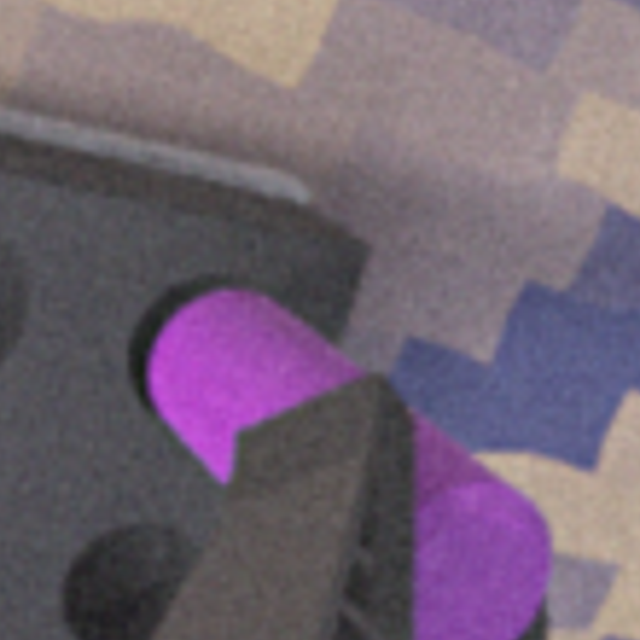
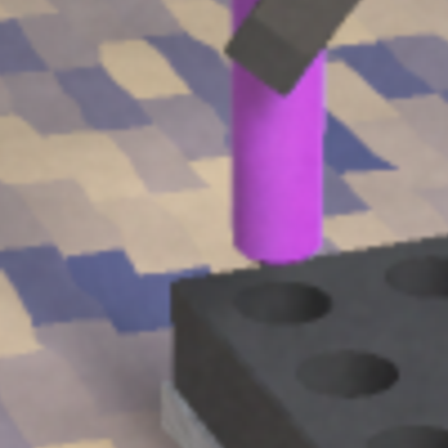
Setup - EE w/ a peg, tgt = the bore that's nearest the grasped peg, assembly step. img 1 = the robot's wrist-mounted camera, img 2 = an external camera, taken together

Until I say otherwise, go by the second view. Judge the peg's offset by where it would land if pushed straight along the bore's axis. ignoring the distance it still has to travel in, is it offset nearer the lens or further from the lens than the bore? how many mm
nearer the lens, 6.1 mm

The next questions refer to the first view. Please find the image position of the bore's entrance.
(204, 352)

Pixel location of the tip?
(221, 361)

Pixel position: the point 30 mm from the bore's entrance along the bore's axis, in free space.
(295, 438)

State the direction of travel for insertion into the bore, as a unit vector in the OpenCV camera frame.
[-0.48, -0.28, 0.83]

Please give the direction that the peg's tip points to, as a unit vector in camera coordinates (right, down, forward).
[-0.47, -0.27, 0.84]

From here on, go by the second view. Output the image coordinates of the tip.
(277, 249)

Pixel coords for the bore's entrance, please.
(283, 303)

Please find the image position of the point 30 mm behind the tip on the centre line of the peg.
(277, 121)

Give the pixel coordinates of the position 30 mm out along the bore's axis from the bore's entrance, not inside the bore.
(284, 177)

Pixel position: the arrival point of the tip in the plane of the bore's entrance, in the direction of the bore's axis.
(276, 315)

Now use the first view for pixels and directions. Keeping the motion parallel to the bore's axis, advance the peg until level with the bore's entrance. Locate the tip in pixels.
(177, 320)
